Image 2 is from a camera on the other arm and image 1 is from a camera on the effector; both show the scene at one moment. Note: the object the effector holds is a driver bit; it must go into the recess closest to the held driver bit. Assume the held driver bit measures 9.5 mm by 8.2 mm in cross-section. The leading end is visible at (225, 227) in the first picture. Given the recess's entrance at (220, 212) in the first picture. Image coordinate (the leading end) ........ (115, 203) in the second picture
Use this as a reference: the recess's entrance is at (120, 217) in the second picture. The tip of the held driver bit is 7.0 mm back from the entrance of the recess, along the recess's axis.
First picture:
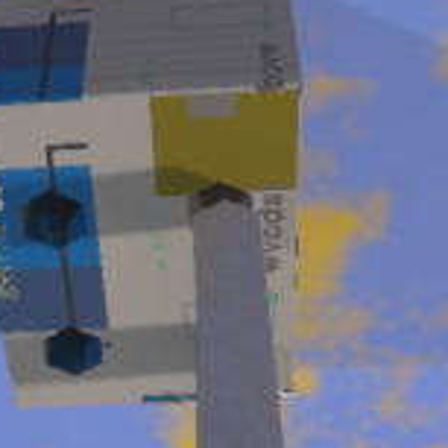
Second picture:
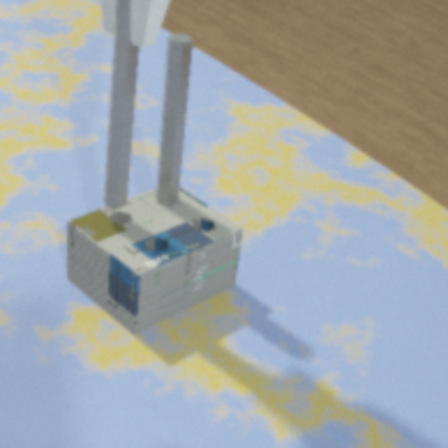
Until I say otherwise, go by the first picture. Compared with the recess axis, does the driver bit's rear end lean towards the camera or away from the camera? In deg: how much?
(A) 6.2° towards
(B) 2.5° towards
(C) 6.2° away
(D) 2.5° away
D
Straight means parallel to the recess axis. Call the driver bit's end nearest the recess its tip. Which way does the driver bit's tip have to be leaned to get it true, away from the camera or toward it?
Away
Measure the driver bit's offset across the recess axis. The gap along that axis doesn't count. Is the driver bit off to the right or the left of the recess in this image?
The right
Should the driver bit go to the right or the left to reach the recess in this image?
The left
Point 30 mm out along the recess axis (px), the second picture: (124, 148)
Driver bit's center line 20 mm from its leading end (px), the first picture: (234, 339)
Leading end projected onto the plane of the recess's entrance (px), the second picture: (114, 219)
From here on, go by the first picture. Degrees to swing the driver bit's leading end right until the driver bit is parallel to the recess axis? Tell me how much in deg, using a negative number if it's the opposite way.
1.1
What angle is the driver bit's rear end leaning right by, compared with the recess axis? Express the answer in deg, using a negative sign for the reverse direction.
1.1
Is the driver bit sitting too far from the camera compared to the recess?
No
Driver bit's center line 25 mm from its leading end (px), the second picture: (119, 143)
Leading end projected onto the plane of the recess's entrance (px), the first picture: (224, 194)
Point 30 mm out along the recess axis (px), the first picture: (226, 369)
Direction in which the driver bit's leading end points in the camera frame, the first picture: [0.01, -0.75, 0.67]
